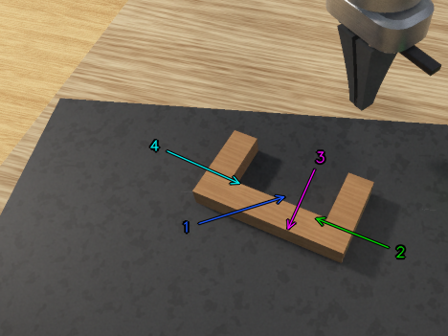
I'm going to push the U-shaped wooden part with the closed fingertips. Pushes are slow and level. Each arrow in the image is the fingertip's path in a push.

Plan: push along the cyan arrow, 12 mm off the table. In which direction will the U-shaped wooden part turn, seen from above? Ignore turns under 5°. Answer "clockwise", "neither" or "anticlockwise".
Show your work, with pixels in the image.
The push goes from (167, 151) to (239, 183).
In the image, it goes mostly right.
The center of mass is at (279, 200).
The push's line passes through the center of mass.
Pushing right, through the center of mass, slides it with almost no turn.
Answer: neither
